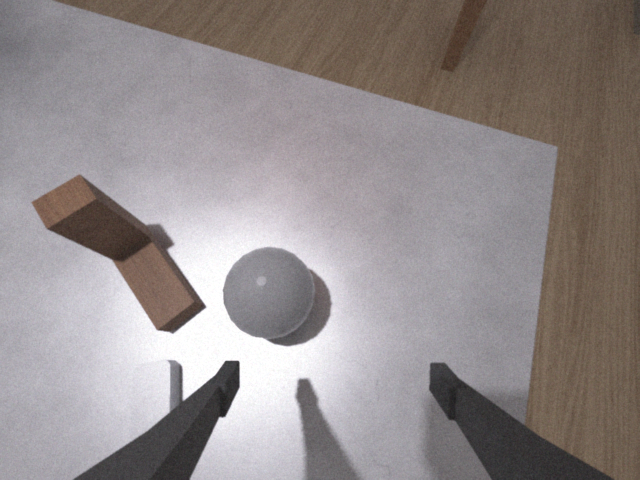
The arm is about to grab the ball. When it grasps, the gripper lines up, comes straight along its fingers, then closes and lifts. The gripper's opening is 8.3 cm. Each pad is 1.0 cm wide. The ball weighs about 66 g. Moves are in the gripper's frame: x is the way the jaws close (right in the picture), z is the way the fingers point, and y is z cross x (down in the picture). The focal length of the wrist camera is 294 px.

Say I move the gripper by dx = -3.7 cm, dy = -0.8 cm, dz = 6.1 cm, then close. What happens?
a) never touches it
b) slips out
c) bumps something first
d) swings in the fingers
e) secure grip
e

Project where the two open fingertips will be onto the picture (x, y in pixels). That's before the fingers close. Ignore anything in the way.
[208, 313] and [337, 314]

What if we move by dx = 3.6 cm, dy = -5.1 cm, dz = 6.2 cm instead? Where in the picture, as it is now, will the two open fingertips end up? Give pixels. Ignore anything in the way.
[323, 247] and [452, 248]

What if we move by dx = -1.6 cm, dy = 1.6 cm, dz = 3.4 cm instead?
[228, 370] and [376, 371]
